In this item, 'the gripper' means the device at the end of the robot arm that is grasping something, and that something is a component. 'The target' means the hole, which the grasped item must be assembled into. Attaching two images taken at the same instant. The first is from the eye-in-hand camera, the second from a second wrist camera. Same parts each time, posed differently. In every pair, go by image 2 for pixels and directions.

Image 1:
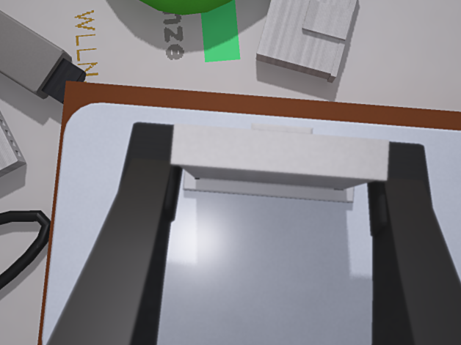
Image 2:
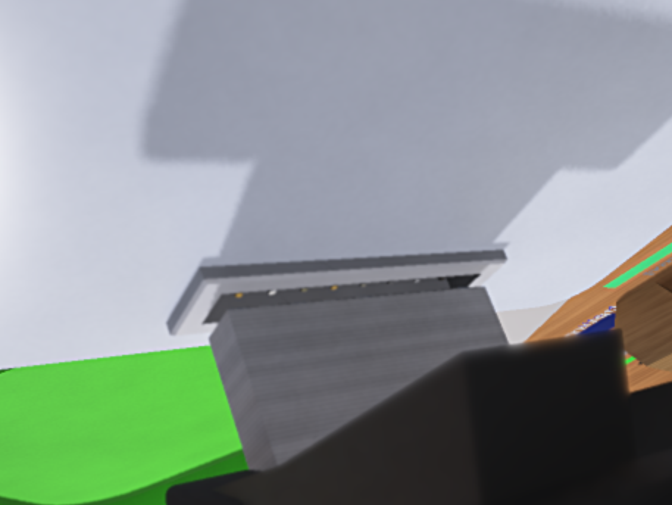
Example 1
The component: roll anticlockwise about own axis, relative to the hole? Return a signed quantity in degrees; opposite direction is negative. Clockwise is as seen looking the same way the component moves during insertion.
0
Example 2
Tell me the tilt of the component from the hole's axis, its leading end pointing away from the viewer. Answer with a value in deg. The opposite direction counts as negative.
0

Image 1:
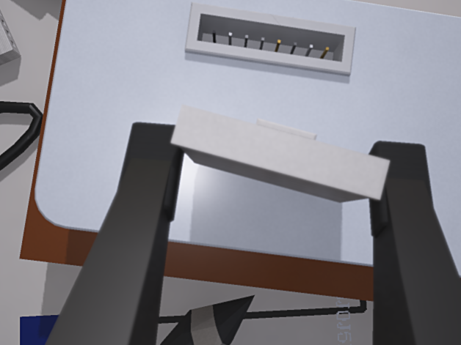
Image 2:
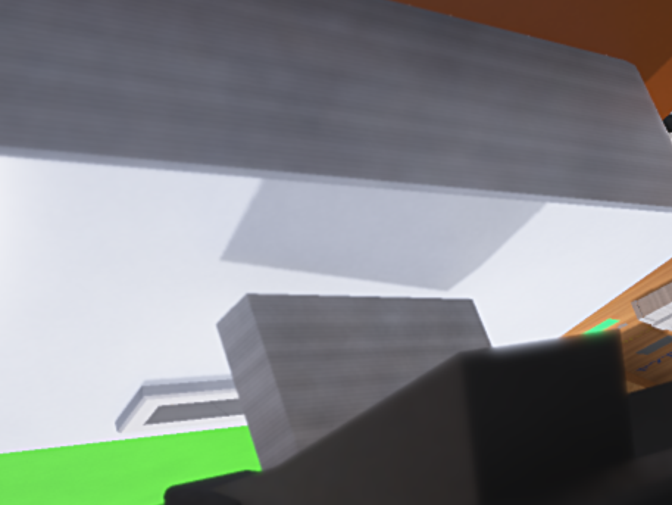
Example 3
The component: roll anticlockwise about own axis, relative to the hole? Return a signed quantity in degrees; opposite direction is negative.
-8
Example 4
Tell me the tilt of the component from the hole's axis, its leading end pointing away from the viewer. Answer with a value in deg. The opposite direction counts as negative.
-1

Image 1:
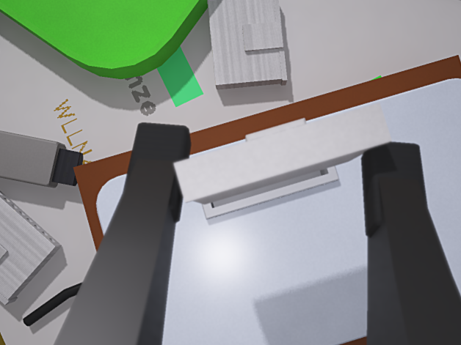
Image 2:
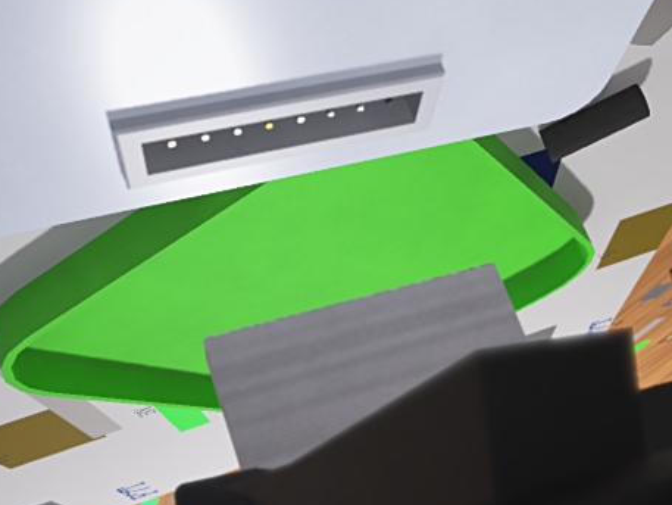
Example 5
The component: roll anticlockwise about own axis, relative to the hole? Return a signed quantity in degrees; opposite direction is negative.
0
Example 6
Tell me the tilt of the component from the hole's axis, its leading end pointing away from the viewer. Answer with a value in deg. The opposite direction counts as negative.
0
